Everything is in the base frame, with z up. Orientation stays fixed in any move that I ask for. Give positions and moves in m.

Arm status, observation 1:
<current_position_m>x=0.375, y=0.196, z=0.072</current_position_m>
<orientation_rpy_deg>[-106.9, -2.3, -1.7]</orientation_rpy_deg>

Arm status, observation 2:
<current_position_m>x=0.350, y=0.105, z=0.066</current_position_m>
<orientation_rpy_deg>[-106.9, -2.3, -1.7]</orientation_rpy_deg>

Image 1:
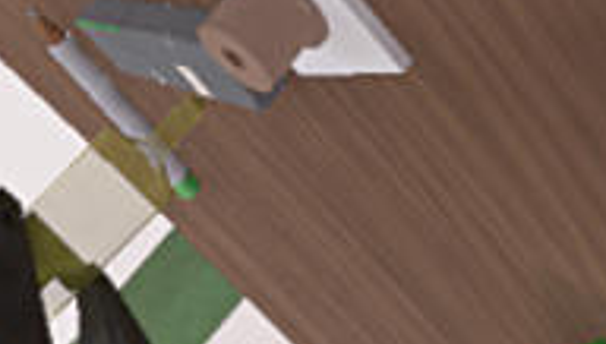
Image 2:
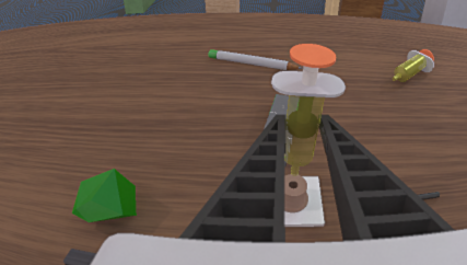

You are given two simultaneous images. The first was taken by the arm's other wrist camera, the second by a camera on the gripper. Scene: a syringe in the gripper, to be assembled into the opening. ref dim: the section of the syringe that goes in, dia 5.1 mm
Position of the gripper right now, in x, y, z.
x=0.350, y=0.105, z=0.066
